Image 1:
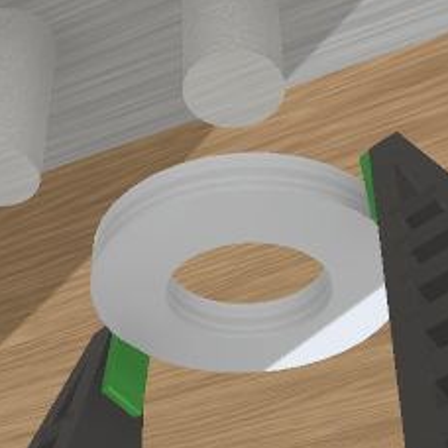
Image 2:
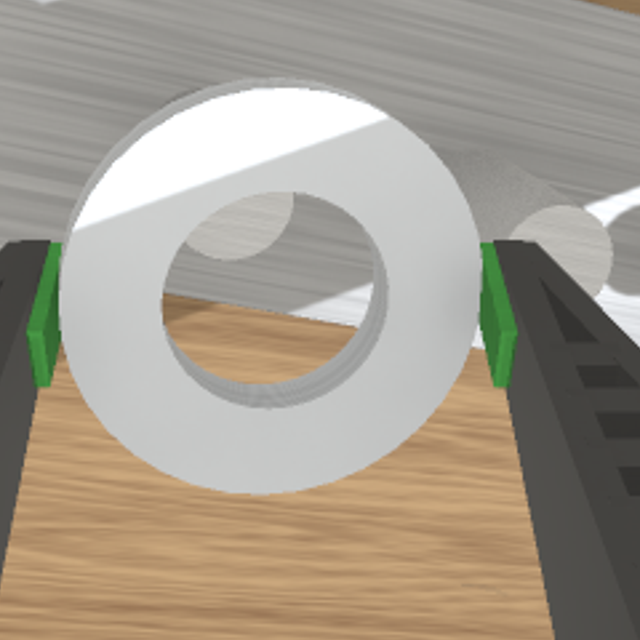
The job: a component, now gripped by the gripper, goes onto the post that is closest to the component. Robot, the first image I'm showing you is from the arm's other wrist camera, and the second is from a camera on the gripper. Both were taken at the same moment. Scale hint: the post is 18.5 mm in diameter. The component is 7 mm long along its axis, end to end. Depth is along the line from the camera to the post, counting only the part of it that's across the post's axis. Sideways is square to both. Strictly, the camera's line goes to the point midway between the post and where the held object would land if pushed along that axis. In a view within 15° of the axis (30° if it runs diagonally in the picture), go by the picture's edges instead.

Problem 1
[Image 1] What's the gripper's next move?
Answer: It's lined up and straight, so slide it straight on.
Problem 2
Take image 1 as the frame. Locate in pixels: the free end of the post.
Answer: (233, 90)
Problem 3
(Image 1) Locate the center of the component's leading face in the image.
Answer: (247, 258)
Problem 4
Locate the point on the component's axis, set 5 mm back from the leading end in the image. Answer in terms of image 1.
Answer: (248, 284)
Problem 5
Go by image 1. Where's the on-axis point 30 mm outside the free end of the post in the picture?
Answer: (239, 219)
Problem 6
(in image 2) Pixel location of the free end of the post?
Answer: (231, 198)
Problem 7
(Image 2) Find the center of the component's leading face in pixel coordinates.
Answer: (266, 283)
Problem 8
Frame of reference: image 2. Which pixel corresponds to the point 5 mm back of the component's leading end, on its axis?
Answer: (274, 298)
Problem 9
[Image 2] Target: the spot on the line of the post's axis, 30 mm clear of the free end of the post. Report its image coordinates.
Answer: (264, 261)
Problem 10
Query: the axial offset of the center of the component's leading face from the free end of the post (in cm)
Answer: 3.82
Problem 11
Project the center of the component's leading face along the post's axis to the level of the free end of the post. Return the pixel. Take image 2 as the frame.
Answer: (224, 198)
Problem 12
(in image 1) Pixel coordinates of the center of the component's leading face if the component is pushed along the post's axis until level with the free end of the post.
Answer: (238, 88)
